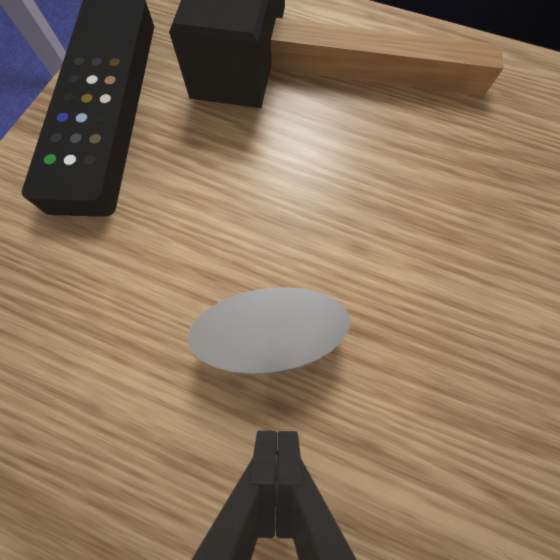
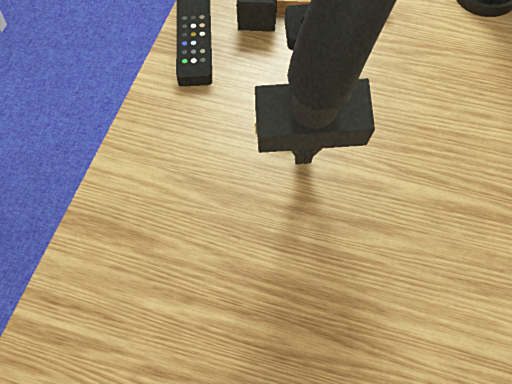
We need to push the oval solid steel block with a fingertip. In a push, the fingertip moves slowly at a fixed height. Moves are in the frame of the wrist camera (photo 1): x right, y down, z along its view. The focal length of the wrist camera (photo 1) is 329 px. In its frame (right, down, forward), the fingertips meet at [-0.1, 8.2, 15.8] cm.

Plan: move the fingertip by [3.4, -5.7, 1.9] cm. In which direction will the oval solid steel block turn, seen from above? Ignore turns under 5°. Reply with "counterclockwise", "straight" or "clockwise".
counterclockwise
